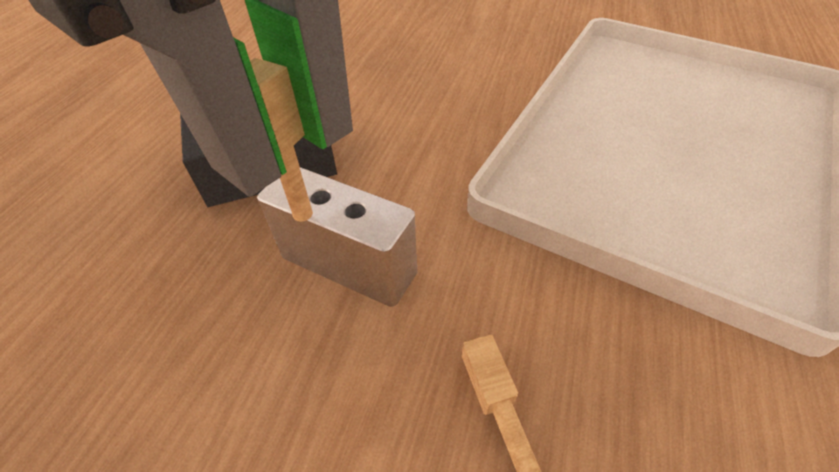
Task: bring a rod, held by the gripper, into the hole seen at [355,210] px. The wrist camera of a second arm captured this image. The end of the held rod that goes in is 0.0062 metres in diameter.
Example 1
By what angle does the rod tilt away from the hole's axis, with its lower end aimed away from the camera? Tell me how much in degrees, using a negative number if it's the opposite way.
0
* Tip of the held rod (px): (303, 214)
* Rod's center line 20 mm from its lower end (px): (287, 166)
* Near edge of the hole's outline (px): (357, 217)
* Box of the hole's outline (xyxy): [344, 202, 365, 217]
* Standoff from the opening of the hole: 2.8 mm
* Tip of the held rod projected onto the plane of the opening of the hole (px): (305, 220)
